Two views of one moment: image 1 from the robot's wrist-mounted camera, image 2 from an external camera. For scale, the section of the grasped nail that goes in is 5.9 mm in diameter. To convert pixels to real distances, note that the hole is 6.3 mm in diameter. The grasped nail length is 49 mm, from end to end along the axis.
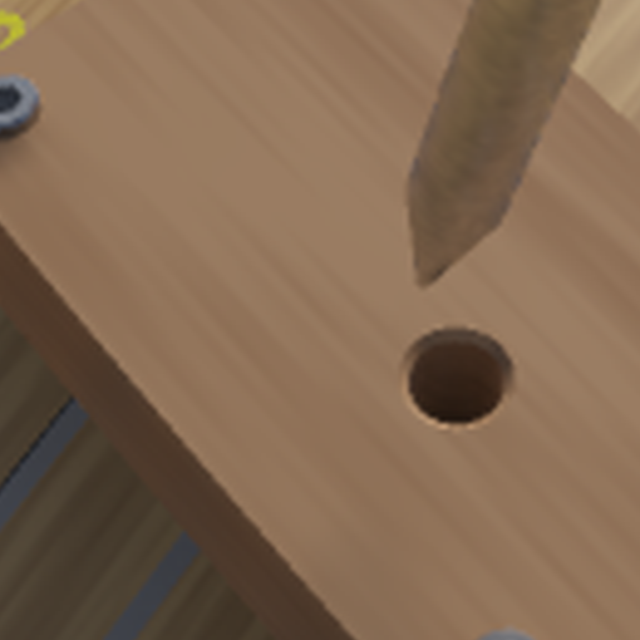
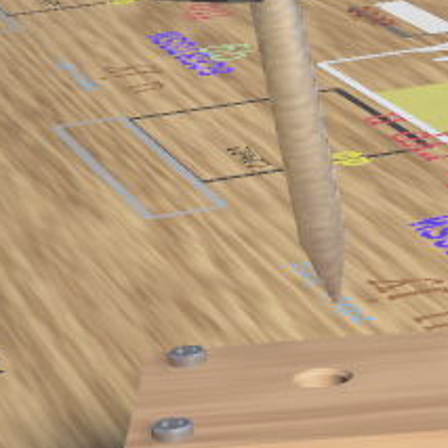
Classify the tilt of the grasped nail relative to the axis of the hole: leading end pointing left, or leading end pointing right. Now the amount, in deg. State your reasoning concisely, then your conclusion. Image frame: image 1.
Leading end at x=423, y=282
20 mm back along its center line: x=508, y=68
If it were straight, that would be at x=432, y=70
The difference has a component of 76.1 px right
At about 19.83 px/mm, that's 76.1 / 19.83 = 3.8 mm
Its top leans asin(3.8 / 20) = 11° that way, so its leading end points left
Answer: left, 11°

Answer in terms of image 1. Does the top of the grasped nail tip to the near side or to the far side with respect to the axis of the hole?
far side

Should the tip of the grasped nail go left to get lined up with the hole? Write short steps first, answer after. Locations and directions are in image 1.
Leading end at x=423, y=282, hole at x=456, y=377
Gap along the axis ≈ 9.3 mm
Pushed straight in, it lands at x=421, y=359
Its miss has a component of 36.6 px left
Scale that way ≈ 15.54 px/mm
Offset = 36.6 / 15.54 = 2.4 mm
Answer: no

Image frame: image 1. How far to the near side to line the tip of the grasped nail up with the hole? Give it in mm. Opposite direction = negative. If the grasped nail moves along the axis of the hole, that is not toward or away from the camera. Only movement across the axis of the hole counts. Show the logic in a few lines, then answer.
Image 1: leading end at x=423, y=282, hole at x=456, y=377
Image 2: leading end at x=336, y=301, hole at x=322, y=377
Let g be the gap along the axis, d the offset away from image 1's camera, and s the offset to the right in image 1
s ≈ -2.4 mm
In image 1 it looks 5.6 mm out along the axis: 0.49 g + 0.87 d + 0.02 s = 5.6
In image 2 it looks 9.1 mm out along the axis: 0.95 g - 0.22 d - 0.22 s = 9.1
Solving: g = 9.3 mm, d = 1.2 mm
Answer: +1.2
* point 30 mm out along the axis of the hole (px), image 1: x=478, y=82
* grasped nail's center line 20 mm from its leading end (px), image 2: x=306, y=155
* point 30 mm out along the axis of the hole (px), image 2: x=302, y=142
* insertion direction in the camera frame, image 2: [0.08, 0.98, 0.19]
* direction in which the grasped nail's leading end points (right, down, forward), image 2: [0.17, 0.92, 0.35]
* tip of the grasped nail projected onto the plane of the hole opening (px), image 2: x=342, y=373

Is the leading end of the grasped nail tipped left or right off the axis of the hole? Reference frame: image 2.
right

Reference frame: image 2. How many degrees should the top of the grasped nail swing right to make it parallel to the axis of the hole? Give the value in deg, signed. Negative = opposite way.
+6
